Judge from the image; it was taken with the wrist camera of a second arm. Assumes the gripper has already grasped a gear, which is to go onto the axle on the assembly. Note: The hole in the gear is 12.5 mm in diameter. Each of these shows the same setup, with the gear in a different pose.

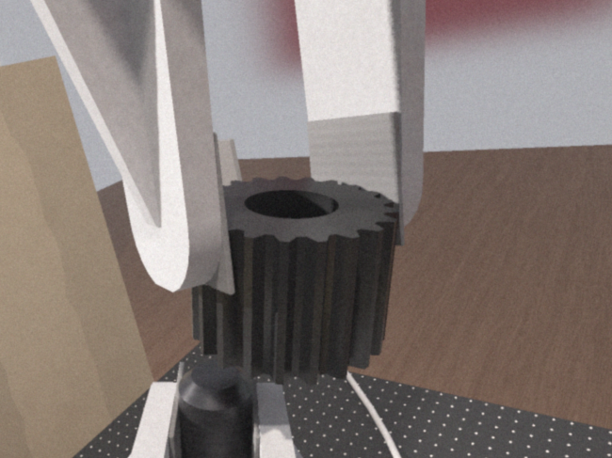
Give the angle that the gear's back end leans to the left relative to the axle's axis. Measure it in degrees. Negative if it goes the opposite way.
0

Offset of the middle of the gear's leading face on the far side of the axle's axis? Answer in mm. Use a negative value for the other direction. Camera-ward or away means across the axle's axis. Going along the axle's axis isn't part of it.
1

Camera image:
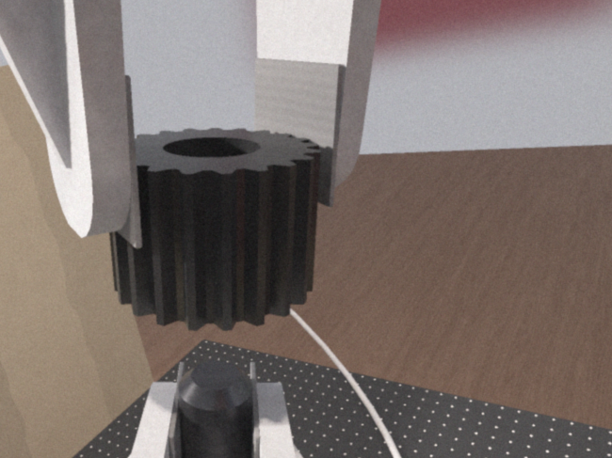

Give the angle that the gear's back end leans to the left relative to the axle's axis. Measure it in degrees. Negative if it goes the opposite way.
0

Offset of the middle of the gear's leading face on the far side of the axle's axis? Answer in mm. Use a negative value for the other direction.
0
